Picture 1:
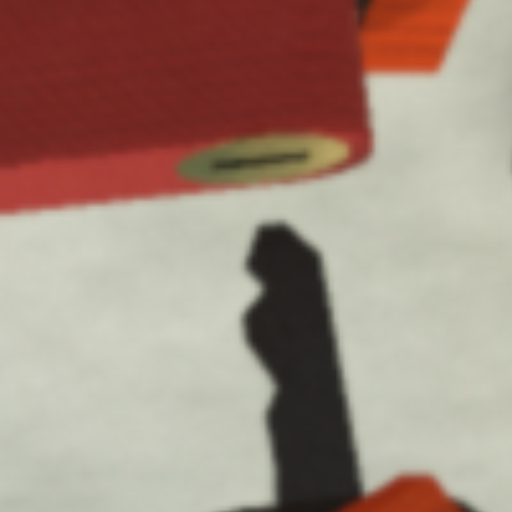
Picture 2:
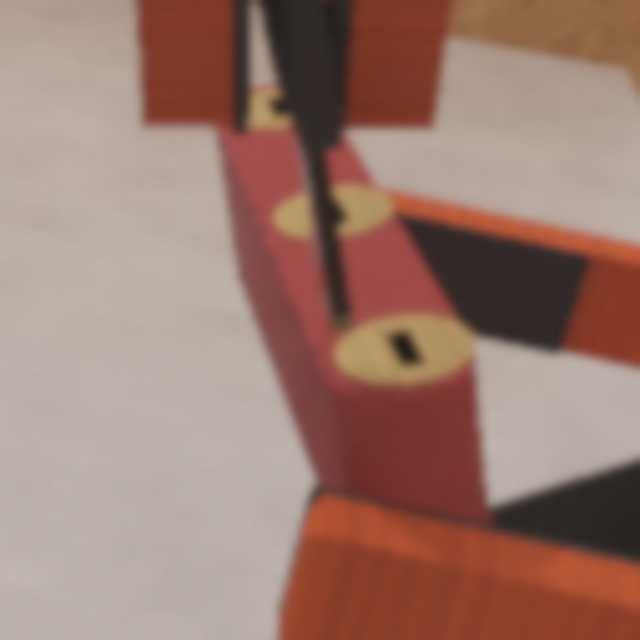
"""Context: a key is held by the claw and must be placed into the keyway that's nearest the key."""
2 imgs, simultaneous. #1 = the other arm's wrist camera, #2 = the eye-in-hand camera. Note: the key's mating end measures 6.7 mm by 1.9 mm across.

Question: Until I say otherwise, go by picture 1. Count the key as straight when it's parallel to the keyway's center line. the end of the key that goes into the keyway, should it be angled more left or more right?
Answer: right
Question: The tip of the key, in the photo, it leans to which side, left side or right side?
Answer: left
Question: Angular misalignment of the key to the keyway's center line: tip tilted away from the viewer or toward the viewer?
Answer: toward
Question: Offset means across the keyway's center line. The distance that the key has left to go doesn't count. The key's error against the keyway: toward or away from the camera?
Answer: Away
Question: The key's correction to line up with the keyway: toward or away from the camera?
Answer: Toward
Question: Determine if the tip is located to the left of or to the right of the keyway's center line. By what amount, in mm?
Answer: right, 0.1 mm
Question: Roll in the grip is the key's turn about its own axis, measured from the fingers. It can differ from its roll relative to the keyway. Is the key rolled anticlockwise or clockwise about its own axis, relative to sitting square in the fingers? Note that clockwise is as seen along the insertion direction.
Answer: anticlockwise
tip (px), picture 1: (269, 225)
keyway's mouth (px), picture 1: (261, 160)
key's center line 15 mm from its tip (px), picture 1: (302, 416)
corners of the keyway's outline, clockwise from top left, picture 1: (212, 161), (310, 150), (310, 159), (213, 170)
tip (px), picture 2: (340, 326)
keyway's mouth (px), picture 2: (404, 348)
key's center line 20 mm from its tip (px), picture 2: (308, 131)
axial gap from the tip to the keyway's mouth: 3.7 mm
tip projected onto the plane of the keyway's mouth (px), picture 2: (344, 361)
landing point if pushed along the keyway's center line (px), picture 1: (264, 179)
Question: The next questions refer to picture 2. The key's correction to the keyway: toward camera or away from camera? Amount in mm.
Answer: Away from camera, 1.1 mm.
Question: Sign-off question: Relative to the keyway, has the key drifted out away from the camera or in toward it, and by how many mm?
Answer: In toward the camera, 1.1 mm
